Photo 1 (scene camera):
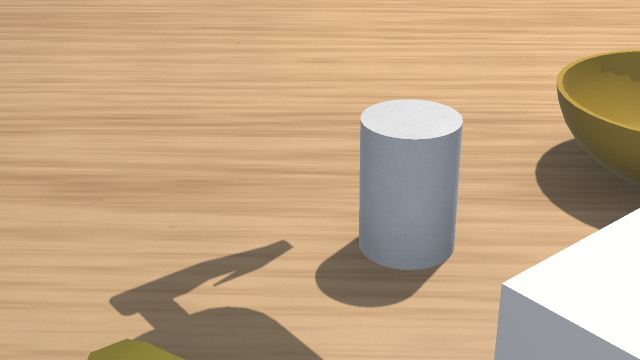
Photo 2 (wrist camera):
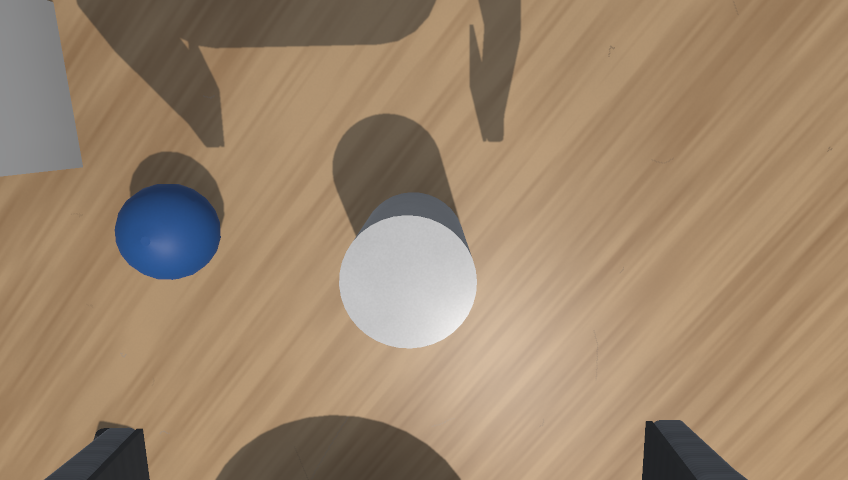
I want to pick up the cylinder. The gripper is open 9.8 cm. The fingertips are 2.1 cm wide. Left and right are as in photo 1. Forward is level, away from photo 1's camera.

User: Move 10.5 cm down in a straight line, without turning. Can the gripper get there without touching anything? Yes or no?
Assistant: Yes
